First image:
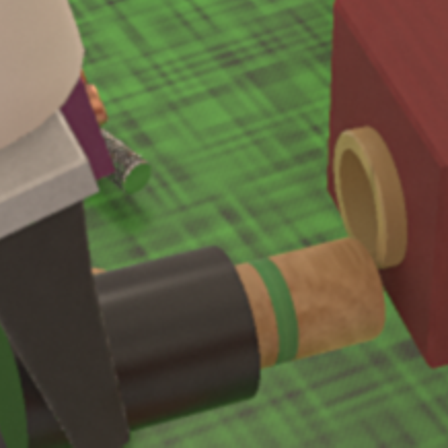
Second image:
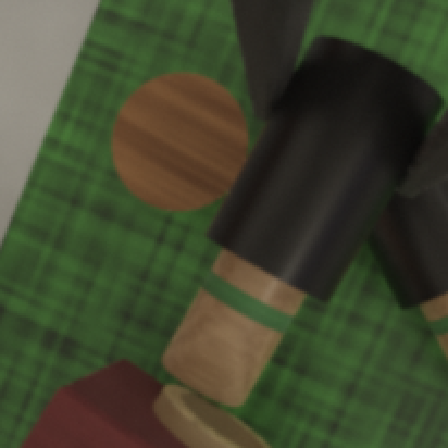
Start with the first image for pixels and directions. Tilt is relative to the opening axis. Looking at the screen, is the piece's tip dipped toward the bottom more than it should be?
No
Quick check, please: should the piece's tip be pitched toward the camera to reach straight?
Yes
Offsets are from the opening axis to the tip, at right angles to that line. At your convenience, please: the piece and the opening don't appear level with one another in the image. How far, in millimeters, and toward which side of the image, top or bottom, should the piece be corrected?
Toward the top, 13.9 mm
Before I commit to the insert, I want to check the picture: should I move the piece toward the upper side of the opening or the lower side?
Move it toward the upper side in the picture.
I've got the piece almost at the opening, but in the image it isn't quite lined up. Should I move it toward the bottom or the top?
top
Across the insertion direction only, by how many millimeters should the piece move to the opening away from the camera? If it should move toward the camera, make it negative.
-3.2 mm
